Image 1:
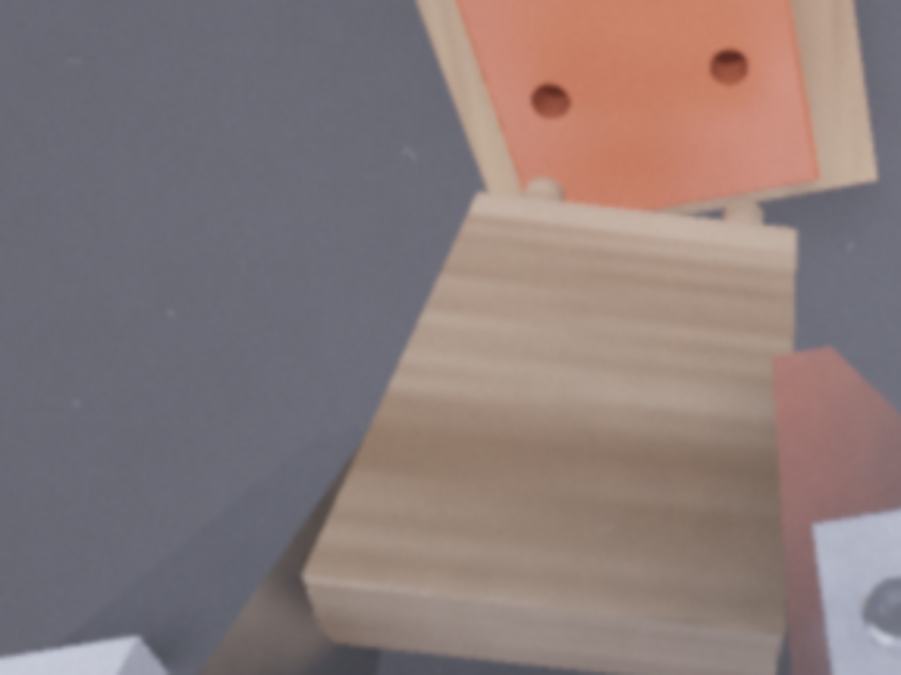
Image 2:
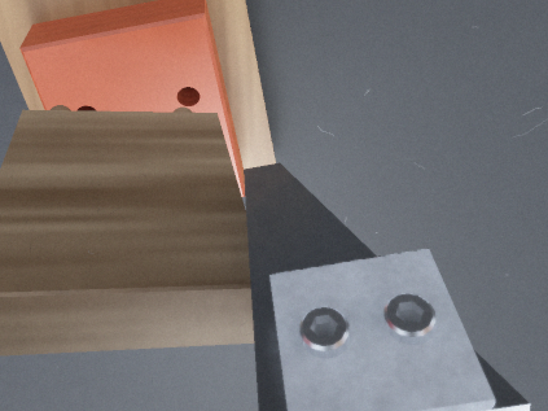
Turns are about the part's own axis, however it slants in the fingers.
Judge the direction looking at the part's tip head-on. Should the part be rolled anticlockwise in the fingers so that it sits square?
No
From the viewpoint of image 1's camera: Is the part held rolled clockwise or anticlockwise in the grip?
Clockwise
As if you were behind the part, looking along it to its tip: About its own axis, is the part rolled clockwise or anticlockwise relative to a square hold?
Clockwise
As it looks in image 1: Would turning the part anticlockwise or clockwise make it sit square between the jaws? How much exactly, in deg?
16° anticlockwise
